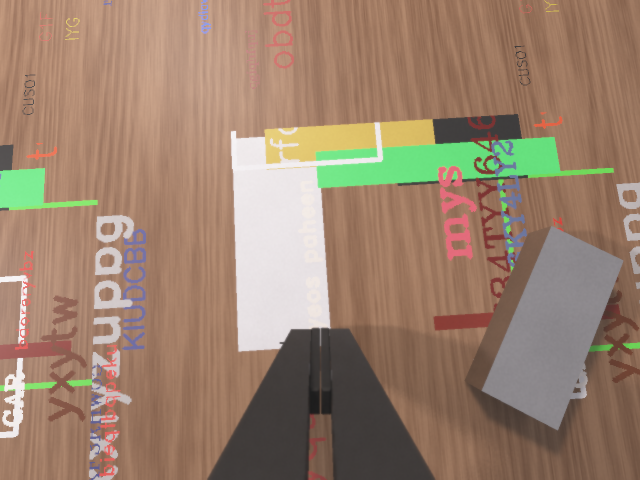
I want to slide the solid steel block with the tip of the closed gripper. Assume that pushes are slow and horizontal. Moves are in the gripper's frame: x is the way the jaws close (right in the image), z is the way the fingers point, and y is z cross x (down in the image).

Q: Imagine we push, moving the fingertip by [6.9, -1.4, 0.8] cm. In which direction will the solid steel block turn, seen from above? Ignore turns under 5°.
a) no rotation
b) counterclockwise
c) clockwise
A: c

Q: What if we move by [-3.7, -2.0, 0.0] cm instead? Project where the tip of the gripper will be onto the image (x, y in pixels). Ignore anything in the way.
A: [175, 273]

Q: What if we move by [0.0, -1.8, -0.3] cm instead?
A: [319, 286]

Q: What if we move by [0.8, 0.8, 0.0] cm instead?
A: [348, 361]
